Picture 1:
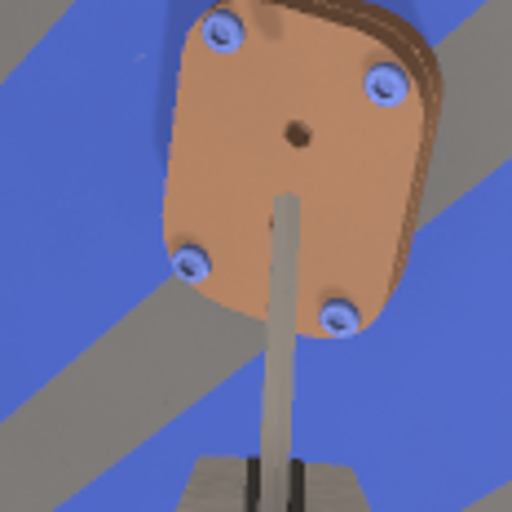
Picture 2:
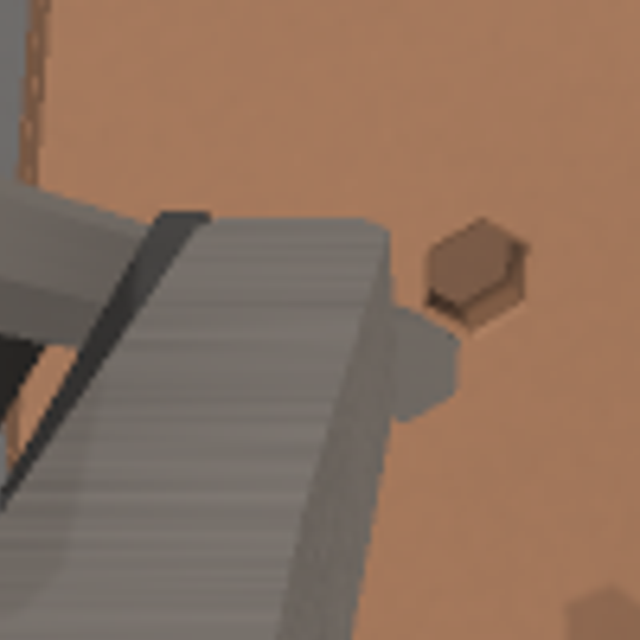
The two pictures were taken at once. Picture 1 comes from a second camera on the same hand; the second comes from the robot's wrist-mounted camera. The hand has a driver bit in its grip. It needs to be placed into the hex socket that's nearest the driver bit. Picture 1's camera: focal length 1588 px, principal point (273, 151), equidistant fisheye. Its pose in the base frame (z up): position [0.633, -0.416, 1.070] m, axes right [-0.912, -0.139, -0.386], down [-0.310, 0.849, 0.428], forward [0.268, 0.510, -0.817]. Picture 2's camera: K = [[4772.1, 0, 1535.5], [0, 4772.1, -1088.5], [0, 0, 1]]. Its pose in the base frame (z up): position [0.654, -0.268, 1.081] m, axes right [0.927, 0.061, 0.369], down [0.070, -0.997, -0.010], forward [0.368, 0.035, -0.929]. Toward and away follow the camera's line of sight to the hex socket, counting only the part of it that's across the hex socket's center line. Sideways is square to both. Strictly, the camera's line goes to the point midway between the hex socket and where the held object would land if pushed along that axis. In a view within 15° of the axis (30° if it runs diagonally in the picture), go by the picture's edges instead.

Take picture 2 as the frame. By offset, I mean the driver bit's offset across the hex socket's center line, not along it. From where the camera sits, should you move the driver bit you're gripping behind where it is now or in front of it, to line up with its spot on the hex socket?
Behind
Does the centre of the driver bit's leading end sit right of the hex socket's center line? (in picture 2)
No
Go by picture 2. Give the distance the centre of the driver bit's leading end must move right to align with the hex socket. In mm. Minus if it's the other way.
3
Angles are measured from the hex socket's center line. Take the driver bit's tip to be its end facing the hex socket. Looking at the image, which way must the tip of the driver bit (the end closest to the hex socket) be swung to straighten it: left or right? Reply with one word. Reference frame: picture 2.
left
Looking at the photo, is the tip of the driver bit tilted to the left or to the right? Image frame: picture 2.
To the right.
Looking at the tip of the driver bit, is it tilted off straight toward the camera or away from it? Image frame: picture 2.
Away
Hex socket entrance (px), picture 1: (297, 134)
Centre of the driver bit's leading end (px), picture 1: (287, 200)
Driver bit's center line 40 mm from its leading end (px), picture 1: (272, 496)
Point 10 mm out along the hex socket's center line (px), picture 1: (266, 168)
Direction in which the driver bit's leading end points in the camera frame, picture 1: [0.04, -0.75, 0.66]
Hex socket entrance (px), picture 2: (479, 278)
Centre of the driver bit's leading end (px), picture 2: (412, 366)
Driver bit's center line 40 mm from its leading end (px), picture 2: (74, 274)
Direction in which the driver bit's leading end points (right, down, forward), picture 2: [0.00, 0.35, 0.94]
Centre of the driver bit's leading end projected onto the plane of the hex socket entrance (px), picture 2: (354, 262)
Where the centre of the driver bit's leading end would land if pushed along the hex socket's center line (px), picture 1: (329, 150)
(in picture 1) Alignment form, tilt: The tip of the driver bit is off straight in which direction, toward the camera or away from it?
The tip is off straight by 7.6° toward the camera.
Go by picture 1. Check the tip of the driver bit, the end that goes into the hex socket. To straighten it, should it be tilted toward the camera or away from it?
Away from it
